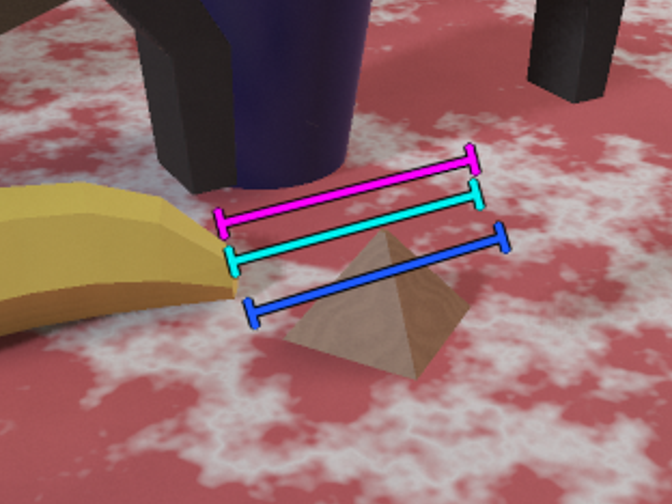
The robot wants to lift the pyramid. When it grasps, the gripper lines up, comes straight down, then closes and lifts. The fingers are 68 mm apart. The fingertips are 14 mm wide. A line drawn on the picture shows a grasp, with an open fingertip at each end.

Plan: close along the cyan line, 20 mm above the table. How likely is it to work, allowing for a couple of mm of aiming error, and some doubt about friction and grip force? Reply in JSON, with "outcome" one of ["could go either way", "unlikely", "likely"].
{"outcome": "unlikely"}
